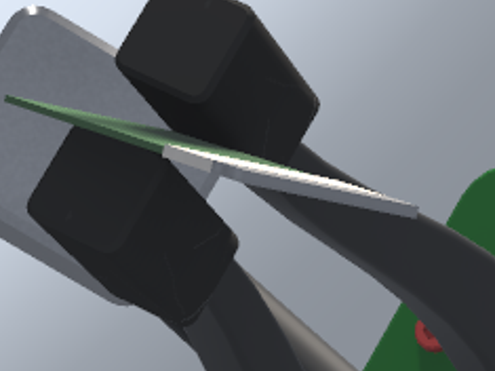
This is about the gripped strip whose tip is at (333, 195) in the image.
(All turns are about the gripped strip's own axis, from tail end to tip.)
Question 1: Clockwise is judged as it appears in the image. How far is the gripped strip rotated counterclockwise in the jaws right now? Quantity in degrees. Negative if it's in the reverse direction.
21

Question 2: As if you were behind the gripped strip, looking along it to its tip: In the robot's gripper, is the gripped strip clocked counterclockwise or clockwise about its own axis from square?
clockwise

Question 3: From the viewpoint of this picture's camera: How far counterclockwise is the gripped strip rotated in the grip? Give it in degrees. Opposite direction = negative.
21

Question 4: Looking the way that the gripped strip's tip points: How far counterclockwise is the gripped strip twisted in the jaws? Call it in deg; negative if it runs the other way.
-21
